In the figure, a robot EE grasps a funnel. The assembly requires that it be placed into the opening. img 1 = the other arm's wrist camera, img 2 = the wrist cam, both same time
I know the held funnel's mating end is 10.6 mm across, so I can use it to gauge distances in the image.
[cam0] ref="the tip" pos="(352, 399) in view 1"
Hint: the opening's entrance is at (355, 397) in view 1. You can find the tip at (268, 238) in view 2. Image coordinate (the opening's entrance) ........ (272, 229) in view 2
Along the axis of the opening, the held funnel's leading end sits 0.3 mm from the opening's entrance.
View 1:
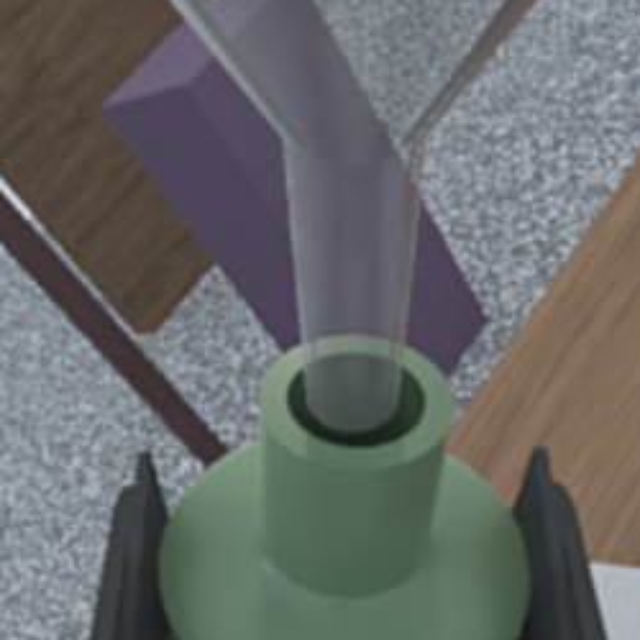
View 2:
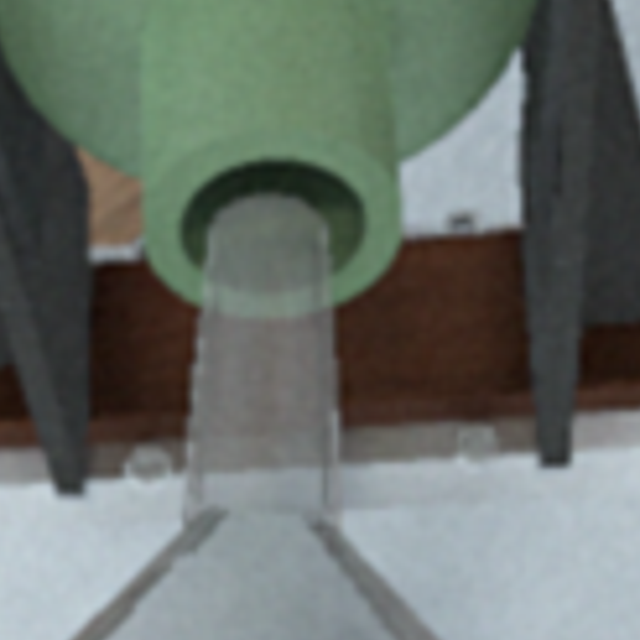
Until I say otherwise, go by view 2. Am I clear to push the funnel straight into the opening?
No. Tilt the funnel's back end 3° right, pivoting on its tip. Then guide it straight in.
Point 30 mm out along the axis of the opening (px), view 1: (379, 85)
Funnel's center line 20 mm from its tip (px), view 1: (354, 211)
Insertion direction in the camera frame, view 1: [-0.02, 0.67, 0.75]
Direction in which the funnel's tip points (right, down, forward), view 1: [0.03, 0.67, 0.74]
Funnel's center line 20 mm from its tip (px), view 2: (262, 462)
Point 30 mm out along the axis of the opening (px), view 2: (286, 578)
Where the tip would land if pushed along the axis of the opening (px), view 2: (268, 235)
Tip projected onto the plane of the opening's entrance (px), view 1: (352, 402)
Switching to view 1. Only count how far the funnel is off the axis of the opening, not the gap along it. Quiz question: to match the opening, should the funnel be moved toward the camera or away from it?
Away from it
